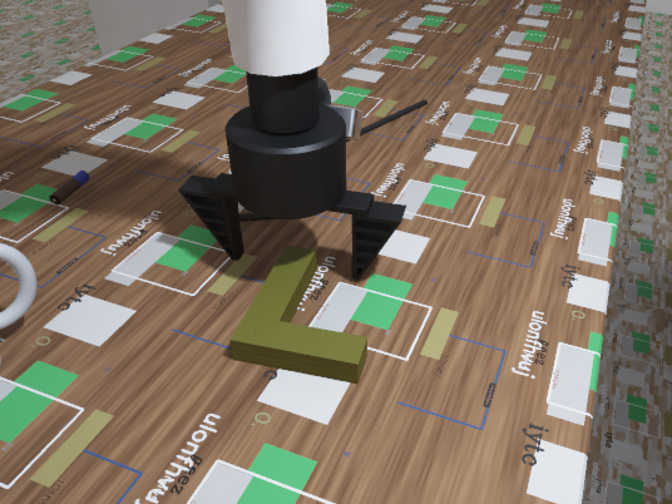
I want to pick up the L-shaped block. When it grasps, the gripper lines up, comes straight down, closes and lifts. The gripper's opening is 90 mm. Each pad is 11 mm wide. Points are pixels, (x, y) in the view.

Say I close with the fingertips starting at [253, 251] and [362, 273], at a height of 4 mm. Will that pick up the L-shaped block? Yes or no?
Yes
